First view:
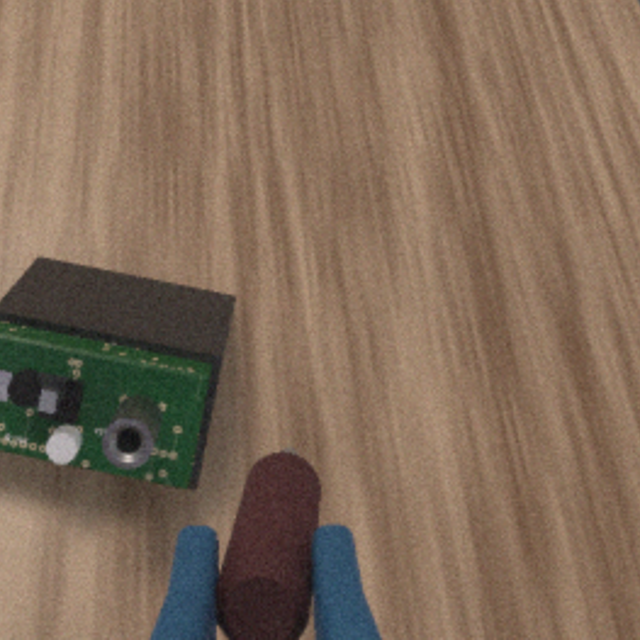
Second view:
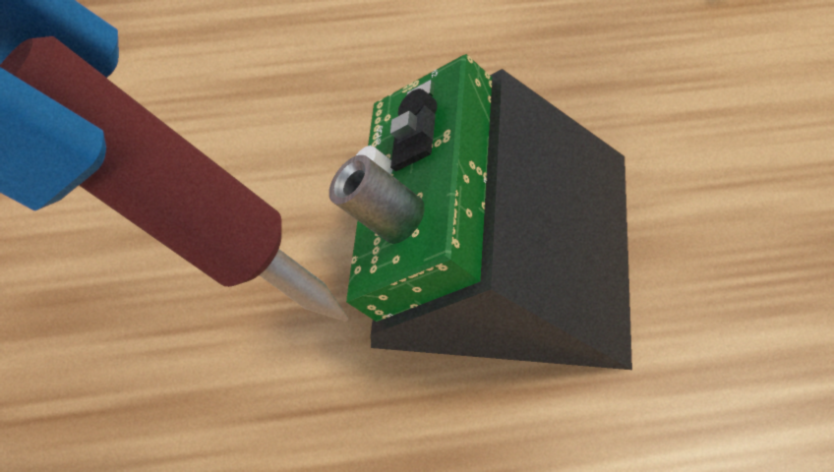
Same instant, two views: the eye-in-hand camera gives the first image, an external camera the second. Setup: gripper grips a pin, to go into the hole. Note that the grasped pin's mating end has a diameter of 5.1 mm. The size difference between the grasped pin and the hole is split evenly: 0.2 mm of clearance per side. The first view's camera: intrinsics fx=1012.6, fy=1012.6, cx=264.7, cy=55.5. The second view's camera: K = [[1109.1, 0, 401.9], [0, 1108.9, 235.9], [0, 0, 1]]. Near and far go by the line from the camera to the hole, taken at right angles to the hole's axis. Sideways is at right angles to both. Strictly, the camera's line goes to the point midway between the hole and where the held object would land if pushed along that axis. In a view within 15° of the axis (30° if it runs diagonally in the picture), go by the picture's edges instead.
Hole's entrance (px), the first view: [127, 443]
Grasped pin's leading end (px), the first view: [291, 447]
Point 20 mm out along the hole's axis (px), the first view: [109, 483]
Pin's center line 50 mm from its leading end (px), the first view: [269, 563]
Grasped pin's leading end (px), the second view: [346, 319]
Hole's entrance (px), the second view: [349, 179]
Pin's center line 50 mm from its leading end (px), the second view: [98, 136]
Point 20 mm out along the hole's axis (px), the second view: [269, 119]
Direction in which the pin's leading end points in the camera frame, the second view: [0.64, 0.54, 0.55]
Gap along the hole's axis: 2 mm
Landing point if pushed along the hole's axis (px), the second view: [355, 325]
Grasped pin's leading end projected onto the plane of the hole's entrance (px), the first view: [291, 443]

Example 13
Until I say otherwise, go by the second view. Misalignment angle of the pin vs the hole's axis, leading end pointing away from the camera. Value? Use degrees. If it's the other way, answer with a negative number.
-2

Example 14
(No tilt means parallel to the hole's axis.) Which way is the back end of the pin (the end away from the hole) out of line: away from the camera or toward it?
Away from the camera

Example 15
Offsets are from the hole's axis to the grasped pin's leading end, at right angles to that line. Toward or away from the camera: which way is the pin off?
Toward the camera

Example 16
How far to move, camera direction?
27 mm away from the camera.

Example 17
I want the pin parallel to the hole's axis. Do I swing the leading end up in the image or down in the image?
Up

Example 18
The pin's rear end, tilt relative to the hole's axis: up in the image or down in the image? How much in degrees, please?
Up, 3 degrees

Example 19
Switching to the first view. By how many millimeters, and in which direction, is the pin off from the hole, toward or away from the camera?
8 mm toward the camera

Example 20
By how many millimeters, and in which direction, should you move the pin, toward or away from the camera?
8 mm away from the camera
